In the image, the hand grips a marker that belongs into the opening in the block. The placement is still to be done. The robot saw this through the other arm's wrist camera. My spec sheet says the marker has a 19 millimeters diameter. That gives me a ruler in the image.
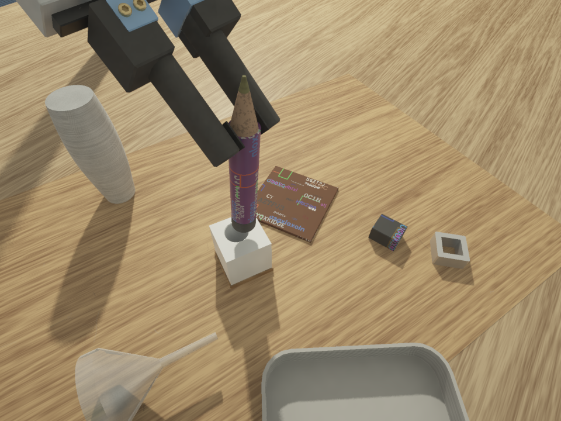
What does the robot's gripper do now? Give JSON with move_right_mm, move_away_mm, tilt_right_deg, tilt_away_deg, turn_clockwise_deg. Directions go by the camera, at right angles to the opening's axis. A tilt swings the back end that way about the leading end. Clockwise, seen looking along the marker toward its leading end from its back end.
{"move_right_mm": -6.6, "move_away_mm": 1.4, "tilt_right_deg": -4, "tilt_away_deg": 3, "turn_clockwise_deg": 0}
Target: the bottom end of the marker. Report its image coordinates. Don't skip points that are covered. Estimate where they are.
(243, 223)
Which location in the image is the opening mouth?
(236, 231)
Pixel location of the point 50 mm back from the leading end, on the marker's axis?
(243, 181)
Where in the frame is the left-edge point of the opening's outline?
(224, 233)
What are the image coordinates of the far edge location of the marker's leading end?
(242, 214)
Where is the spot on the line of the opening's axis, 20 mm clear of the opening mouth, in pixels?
(234, 217)
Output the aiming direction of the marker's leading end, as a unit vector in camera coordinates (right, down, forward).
[-0.09, 0.58, 0.81]
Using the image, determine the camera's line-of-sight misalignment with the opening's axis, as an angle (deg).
35°
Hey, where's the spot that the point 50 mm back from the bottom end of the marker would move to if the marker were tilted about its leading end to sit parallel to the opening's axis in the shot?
(238, 179)
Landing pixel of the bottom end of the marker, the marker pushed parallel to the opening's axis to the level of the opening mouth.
(244, 232)
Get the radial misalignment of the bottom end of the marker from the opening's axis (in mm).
7 mm
